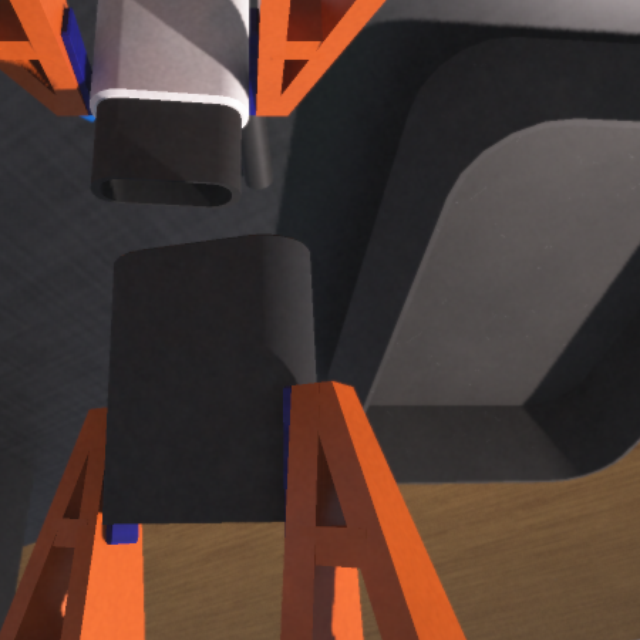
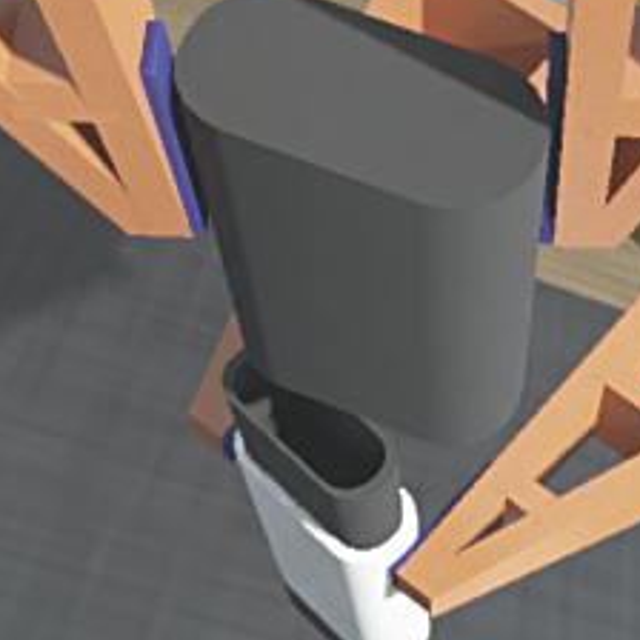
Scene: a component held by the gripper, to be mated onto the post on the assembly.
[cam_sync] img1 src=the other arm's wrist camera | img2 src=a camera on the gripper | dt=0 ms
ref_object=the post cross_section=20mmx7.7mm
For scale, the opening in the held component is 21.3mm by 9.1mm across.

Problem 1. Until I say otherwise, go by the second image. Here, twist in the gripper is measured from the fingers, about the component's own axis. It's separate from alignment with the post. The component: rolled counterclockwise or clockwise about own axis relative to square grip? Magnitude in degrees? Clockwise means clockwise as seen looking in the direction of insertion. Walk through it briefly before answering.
Across its leading end, its midline runs from [252, 308] to [516, 408]
Square in the fingers, that would run from [238, 351] to [526, 363]
So it's rolled about 21° clockwise
Answer: clockwise, 21°

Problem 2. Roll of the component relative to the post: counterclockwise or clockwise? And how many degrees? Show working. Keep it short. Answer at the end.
Across its leading end, its midline runs from [252, 308] to [516, 408]
Matched to the post, that would run from [286, 269] to [484, 449]
So it's rolled about 23° counterclockwise
Answer: counterclockwise, 23°

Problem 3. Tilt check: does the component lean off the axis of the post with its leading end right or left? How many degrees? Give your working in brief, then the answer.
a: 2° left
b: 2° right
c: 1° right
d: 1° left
Leading end at [383, 357]
30 mm back along its center line: [362, 101]
If it were straight, that would be at [347, 101]
The difference has a component of 14.0 px right
At about 15.82 px/mm, that's 14.0 / 15.82 = 0.9 mm
Its rear end leans asin(0.9 / 30) = 2° that way, so its leading end points left
Answer: a

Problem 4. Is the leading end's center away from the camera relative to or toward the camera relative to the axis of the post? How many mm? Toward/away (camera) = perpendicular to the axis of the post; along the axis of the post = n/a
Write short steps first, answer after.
The second image: leading end at [383, 357], post at [308, 418]
The first image: leading end at [210, 260], post at [166, 193]
Let g be the gap along the axis, d the offset away from the second image's camera, and s the offset to the right in the second image
s ≈ 7.5 mm
In the second image it looks 3.5 mm out along the axis: 0.5 g + 0.86 d - 0.05 s = 3.5
In the first image it looks 7.7 mm out along the axis: 0.9 g - 0.23 d - 0.38 s = 7.7
Solving: g = 11.2 mm, d = -2.0 mm
Answer: toward, 2.0 mm
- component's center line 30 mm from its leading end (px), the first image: [210, 516]
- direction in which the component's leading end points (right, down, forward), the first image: [-0.02, -0.95, 0.30]
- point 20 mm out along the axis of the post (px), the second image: [275, 291]
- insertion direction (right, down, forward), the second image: [-0.01, 0.35, 0.94]
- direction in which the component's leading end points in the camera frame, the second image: [-0.04, 0.35, 0.93]
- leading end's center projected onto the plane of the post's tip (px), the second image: [392, 422]
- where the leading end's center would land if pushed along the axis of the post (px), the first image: [212, 177]

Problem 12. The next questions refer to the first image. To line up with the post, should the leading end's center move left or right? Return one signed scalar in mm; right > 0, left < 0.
-5.9

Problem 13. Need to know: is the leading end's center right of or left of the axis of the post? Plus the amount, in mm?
right, 5.9 mm
